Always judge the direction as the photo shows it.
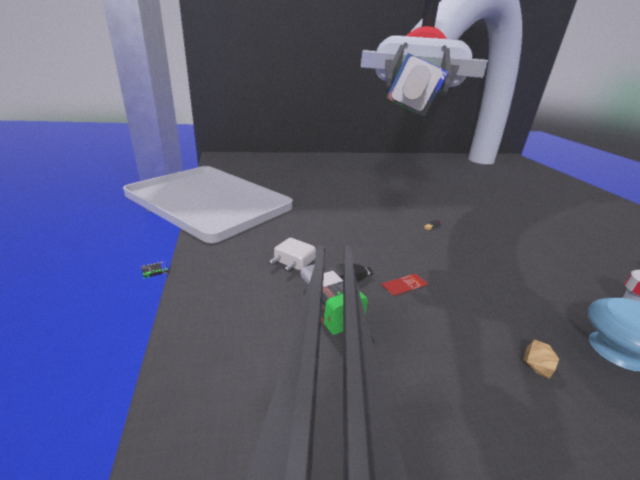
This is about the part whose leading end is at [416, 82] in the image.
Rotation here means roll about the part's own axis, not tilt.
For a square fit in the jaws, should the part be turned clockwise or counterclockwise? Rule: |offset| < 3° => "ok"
Counterclockwise
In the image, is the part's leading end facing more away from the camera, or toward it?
Toward
